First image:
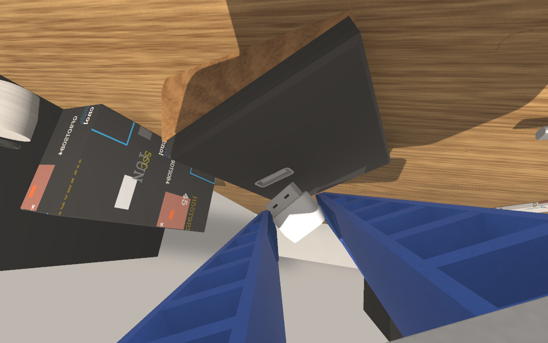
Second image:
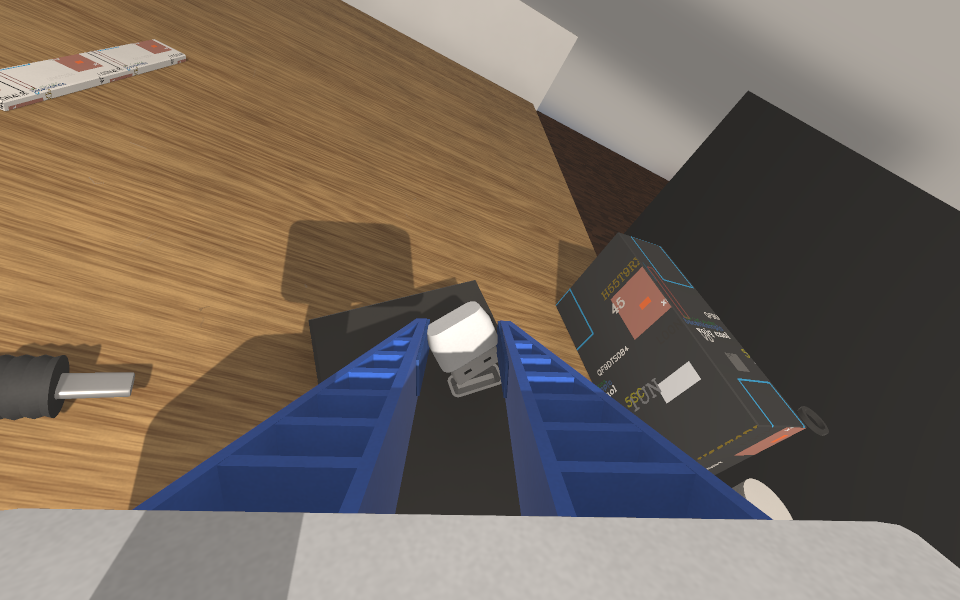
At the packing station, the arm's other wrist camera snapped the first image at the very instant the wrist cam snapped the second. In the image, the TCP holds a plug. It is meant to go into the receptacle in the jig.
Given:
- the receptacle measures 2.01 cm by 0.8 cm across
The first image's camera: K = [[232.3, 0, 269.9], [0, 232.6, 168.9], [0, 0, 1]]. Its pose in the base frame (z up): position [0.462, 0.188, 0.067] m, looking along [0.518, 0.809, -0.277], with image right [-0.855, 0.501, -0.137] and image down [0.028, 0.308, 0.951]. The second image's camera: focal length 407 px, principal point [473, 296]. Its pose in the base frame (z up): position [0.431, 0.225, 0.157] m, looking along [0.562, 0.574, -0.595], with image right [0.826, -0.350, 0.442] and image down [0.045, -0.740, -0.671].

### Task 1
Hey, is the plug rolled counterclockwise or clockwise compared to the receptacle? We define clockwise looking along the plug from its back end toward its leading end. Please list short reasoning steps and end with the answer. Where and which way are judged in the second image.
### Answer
Across its leading end, its midline runs from [455, 381] to [498, 354]
Matched to the receptacle, that would run from [454, 379] to [499, 356]
So it's rolled about 7° counterclockwise
=> Counterclockwise
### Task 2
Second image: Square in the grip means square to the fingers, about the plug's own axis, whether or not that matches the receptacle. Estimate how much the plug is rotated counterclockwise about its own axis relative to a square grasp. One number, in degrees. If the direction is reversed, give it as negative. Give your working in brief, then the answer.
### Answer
Across its leading end, its midline runs from [455, 381] to [498, 354]
Square in the fingers, that would run from [454, 375] to [501, 360]
So it's rolled about 24° counterclockwise
=> +24
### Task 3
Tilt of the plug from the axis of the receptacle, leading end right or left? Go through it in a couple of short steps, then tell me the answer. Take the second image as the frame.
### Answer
Leading end at [477, 368]
20 mm back along its center line: [458, 328]
If it were straight, that would be at [481, 340]
The difference has a component of 25.1 px left
At about 2.75 px/mm, that's 25.1 / 2.75 = 9.1 mm
Its back end leans asin(9.1 / 20) = 27° that way, so its leading end points right
=> Right
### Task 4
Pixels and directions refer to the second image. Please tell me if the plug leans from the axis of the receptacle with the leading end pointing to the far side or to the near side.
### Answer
Near side
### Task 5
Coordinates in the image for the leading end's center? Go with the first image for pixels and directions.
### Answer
[278, 193]
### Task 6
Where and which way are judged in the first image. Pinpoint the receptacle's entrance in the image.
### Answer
[274, 178]
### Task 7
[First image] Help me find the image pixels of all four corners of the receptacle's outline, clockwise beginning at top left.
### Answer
[255, 183], [286, 168], [292, 172], [263, 186]
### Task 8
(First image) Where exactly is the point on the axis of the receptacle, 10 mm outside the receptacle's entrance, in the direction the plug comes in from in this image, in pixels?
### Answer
[278, 194]
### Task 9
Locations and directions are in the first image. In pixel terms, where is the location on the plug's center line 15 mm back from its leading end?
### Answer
[297, 215]
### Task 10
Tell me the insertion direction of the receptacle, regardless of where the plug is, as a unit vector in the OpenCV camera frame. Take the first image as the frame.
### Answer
[-0.23, -0.85, 0.47]
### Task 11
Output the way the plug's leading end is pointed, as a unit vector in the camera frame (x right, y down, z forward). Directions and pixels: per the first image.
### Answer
[-0.65, -0.75, 0.12]
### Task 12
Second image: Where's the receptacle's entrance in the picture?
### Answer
[475, 379]
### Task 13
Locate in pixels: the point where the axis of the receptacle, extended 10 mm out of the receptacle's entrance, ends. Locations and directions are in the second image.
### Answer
[477, 367]
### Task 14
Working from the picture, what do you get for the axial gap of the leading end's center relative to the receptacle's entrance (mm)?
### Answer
9.8
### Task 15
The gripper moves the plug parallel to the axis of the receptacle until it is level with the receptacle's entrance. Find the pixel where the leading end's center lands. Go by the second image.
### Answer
[475, 379]
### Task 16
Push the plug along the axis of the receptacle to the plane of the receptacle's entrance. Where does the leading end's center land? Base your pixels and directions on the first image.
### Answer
[274, 178]
